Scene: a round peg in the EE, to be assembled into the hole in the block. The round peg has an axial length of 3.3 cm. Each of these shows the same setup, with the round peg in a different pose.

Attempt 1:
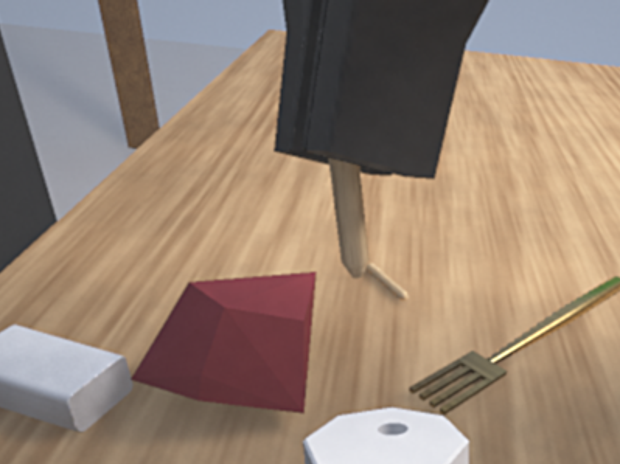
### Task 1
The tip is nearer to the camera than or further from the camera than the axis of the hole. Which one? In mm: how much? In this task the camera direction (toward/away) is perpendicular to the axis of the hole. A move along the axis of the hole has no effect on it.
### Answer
Further, 1 mm
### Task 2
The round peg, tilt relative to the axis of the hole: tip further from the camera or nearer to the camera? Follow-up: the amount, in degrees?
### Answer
Further, 2 degrees

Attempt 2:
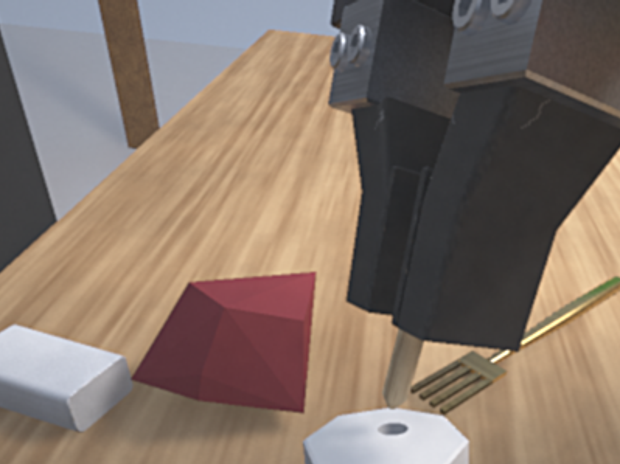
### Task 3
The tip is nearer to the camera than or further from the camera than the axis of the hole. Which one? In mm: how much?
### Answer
0 mm
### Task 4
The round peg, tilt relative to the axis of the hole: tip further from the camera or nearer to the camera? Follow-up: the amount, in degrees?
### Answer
Further, 14 degrees

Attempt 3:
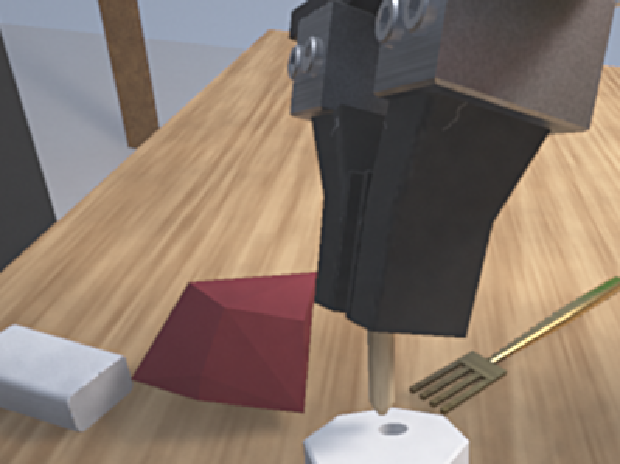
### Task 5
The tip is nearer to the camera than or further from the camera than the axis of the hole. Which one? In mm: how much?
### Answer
Further, 1 mm
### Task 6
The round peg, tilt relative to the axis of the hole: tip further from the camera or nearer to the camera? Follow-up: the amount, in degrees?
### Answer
Further, 2 degrees

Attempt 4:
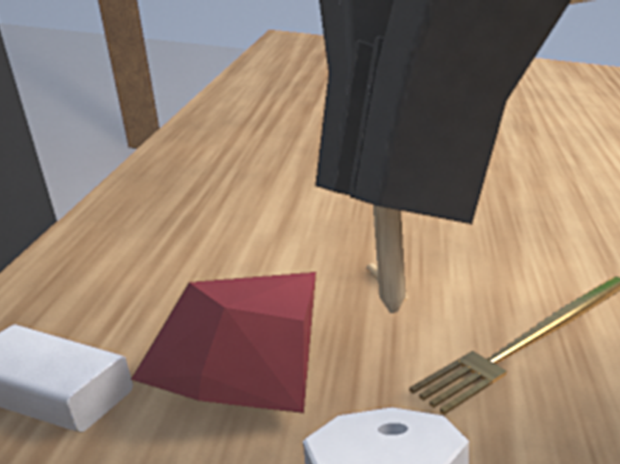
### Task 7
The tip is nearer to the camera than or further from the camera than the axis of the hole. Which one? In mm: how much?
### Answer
Further, 2 mm
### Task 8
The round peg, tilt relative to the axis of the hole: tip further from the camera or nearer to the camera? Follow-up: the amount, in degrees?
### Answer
Nearer, 3 degrees

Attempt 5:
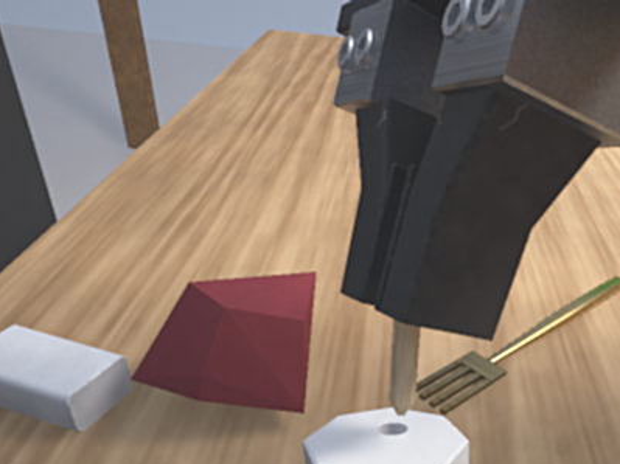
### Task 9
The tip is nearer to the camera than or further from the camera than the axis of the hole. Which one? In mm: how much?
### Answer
Nearer, 2 mm
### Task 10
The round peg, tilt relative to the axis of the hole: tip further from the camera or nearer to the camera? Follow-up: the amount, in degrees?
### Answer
Nearer, 2 degrees
